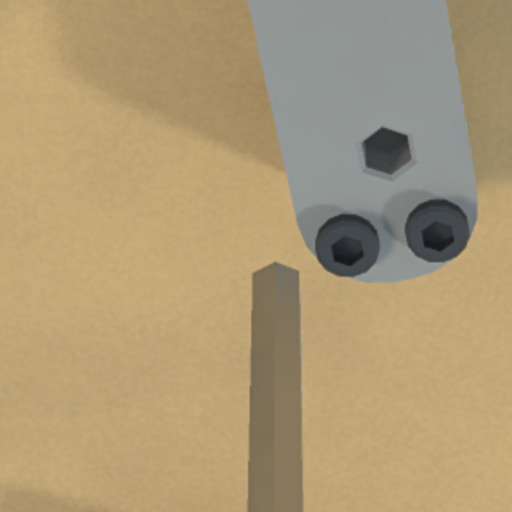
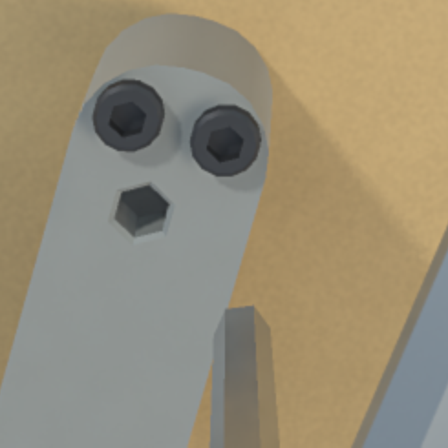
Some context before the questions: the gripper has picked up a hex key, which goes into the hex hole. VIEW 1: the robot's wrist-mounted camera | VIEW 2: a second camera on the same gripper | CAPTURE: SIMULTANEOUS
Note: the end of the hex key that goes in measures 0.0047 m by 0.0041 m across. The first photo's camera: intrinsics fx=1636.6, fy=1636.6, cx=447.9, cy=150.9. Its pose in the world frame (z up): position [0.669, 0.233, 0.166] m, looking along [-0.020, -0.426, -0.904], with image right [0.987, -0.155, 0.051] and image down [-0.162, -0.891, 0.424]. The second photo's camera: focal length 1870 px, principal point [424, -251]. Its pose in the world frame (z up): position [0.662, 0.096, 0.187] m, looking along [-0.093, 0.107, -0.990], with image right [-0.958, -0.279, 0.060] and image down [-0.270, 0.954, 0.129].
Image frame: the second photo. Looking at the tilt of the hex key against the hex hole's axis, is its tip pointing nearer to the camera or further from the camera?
Further
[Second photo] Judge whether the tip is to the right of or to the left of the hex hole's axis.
Right
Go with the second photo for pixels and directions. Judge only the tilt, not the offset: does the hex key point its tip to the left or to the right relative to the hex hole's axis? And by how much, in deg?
1° left
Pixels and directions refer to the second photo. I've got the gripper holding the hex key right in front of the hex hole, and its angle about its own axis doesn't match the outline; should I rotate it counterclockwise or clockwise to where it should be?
Rotate it 9° counterclockwise.
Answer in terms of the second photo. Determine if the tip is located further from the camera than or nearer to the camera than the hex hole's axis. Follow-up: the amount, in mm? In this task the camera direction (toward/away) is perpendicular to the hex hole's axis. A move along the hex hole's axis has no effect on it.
0.5 mm further
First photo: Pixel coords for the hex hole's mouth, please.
[386, 153]
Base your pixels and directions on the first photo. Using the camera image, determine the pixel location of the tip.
[276, 280]
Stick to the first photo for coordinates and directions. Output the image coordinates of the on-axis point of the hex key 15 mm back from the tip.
[276, 398]
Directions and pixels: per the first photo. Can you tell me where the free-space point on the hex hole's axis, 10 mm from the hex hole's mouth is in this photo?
[388, 198]
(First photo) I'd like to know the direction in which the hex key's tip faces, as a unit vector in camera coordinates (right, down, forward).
[-0.08, -0.58, 0.81]
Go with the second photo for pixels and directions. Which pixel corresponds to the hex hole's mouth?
[141, 213]
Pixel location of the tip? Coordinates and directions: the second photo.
[242, 330]
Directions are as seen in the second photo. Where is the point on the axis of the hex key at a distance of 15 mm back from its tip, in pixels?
[243, 383]
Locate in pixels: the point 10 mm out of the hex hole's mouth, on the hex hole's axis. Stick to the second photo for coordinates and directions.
[131, 255]
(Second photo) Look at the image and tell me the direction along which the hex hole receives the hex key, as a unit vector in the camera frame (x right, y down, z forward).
[-0.06, -0.13, 0.99]
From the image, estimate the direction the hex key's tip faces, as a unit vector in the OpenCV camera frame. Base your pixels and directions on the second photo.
[-0.10, 0.05, 0.99]
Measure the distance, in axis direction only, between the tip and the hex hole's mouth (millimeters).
21.0
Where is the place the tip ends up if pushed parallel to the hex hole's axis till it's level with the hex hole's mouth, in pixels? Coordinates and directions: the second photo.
[250, 233]
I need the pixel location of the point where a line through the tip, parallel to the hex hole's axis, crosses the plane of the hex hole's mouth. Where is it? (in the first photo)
[285, 176]
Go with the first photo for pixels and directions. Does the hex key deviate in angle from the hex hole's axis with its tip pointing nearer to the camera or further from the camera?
Nearer
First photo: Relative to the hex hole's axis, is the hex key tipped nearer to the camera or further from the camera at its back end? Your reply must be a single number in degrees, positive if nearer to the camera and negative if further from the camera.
-10
